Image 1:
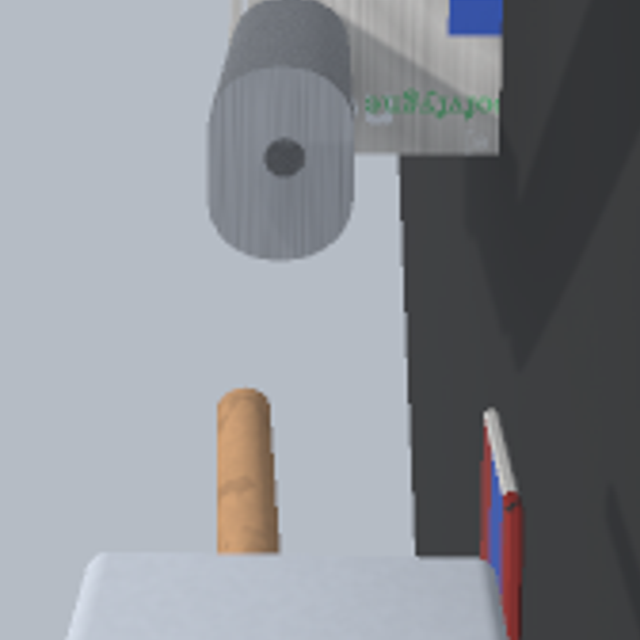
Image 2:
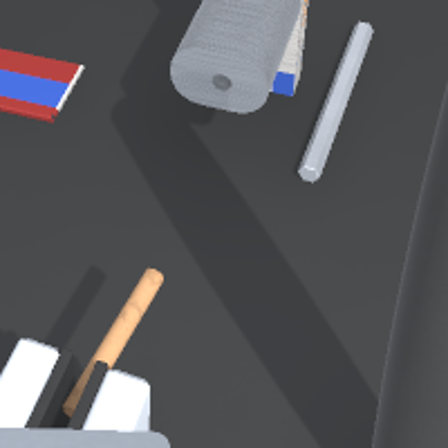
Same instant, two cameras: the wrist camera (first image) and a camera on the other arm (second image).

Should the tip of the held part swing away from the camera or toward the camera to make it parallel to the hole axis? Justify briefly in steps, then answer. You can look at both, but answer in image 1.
Tip at (243, 410)
10 mm back along its center line: (247, 504)
If it were straight, that would be at (234, 486)
The difference has a component of 17.8 px away from the camera
At about 12.64 px/mm, that's 17.8 / 12.64 = 1.4 mm
Its rear end leans asin(1.4 / 10) = 8° that way, so its tip points toward the camera
So: Away
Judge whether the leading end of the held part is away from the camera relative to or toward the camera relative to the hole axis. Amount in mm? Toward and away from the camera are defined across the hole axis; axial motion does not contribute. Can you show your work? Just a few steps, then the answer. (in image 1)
Image 1: tip at (243, 410), hole at (284, 158)
Image 2: tip at (154, 275), hole at (221, 82)
Let g be the gap along the axis, d the offset away from image 1's camera, and s the offset to the right in image 1
s ≈ -1.5 mm
In image 1 it looks 20.3 mm out along the axis: 0.35 g + 0.94 d + 0.01 s = 20.3
In image 2 it looks 44.8 mm out along the axis: 0.68 g + 0.14 d + 0.72 s = 44.8
Solving: g = 68.3 mm, d = -3.8 mm
So: 3.8 mm toward
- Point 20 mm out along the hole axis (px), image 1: (278, 218)
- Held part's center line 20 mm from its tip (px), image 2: (110, 348)
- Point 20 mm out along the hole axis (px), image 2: (200, 130)
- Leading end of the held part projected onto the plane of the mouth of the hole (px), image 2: (237, 83)
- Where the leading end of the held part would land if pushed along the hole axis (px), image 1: (277, 127)
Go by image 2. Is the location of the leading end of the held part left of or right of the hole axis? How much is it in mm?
3.9 mm right
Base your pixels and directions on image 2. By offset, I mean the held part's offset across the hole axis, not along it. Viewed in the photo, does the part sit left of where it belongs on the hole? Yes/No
No
